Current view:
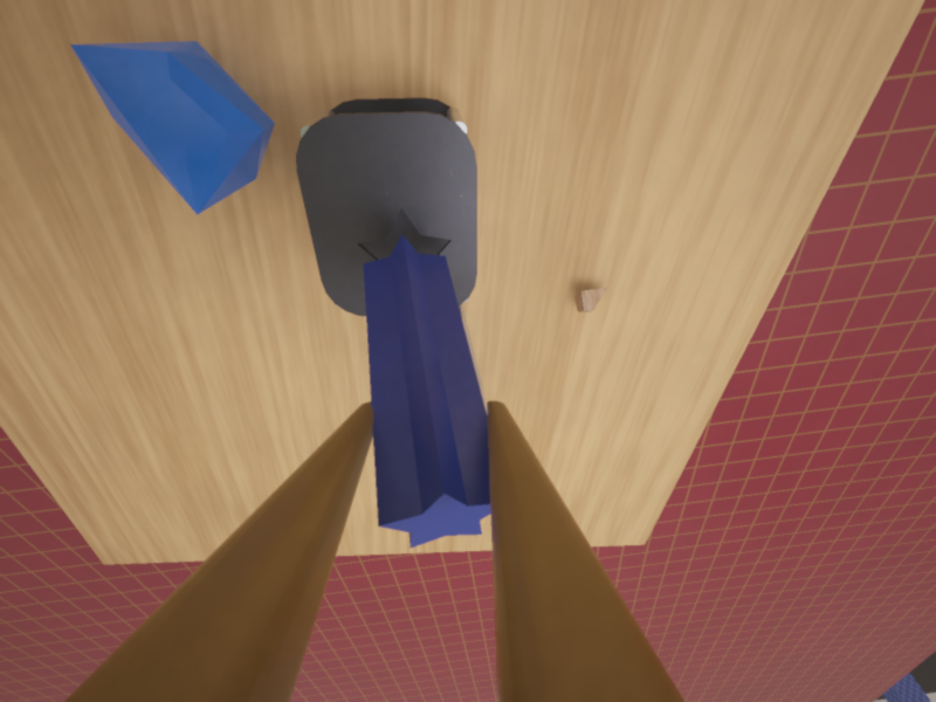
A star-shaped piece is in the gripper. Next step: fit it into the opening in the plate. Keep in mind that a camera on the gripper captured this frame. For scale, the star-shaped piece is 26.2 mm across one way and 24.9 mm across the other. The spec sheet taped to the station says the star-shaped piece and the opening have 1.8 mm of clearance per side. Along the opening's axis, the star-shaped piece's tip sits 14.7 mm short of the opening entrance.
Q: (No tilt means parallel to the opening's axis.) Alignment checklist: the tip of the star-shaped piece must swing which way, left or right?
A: right
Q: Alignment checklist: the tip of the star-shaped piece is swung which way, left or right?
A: left
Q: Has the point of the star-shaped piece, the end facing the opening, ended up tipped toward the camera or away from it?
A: Toward the camera
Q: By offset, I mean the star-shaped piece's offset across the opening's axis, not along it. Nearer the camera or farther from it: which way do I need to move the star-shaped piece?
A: Farther from it.
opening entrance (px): (406, 256)
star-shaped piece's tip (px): (405, 270)
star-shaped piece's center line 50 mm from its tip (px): (425, 392)
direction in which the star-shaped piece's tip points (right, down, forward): [-0.19, -0.73, 0.65]
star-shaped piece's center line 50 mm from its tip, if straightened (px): (398, 361)
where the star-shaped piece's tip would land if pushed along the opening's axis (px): (407, 252)
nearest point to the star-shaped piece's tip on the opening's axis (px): (404, 274)
